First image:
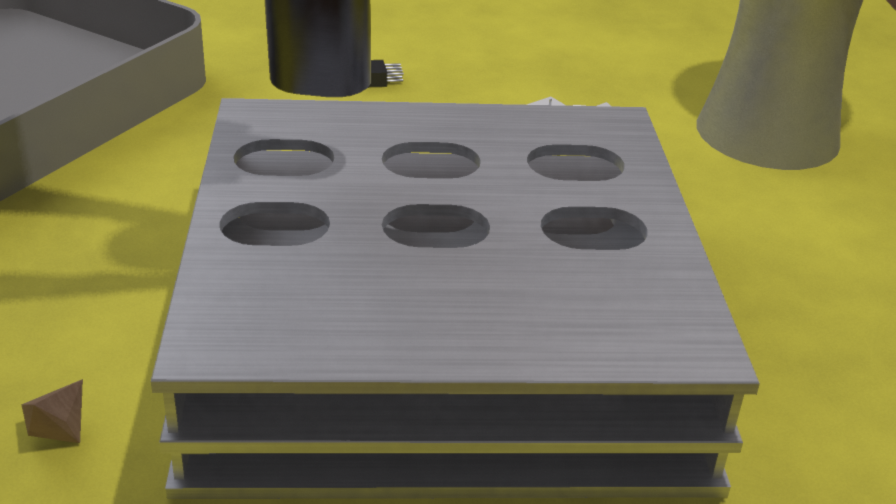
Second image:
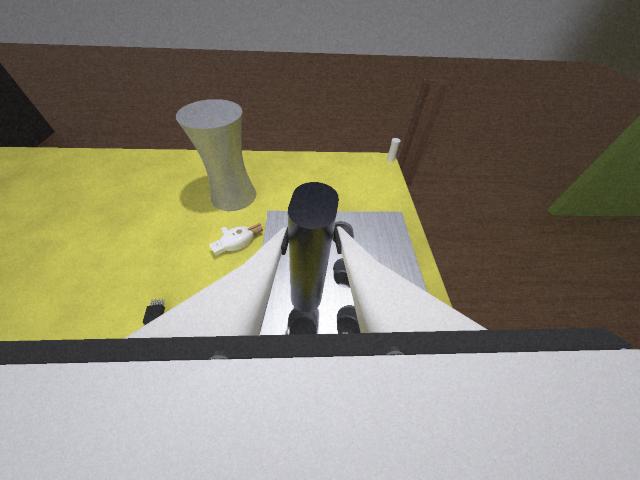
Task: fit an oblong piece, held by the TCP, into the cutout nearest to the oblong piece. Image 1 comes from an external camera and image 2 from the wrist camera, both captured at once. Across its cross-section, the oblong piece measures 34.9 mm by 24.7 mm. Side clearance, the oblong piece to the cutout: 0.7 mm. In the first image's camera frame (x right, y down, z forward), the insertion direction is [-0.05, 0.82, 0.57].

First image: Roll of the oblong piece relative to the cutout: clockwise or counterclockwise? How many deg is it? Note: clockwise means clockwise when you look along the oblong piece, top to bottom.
clockwise, 10°
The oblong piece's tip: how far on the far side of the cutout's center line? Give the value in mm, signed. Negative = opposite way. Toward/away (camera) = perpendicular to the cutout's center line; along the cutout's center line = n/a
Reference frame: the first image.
-5.3
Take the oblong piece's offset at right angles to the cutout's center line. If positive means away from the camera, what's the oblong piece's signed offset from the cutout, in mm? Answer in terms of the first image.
-5.3 mm
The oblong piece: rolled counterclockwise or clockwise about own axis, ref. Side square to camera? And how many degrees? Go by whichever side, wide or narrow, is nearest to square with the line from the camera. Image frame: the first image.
clockwise, 14°
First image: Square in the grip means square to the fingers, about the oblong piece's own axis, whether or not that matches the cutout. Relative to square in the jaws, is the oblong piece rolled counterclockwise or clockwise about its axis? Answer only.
clockwise
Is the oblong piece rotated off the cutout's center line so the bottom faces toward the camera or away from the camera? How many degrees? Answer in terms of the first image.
away, 2°
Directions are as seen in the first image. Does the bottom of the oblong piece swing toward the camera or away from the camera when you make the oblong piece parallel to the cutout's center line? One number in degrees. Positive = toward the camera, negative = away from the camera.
2
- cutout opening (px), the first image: [284, 157]
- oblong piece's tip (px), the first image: [320, 78]
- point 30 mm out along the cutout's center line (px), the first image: [281, 82]
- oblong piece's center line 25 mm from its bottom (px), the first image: [318, 11]
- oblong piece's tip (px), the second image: [307, 291]
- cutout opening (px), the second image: [302, 324]
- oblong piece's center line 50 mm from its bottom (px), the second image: [310, 256]
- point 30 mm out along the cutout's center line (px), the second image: [301, 310]
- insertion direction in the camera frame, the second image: [-0.03, 0.63, 0.77]
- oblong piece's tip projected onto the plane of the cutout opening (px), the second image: [307, 309]
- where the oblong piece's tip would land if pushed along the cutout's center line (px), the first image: [322, 163]
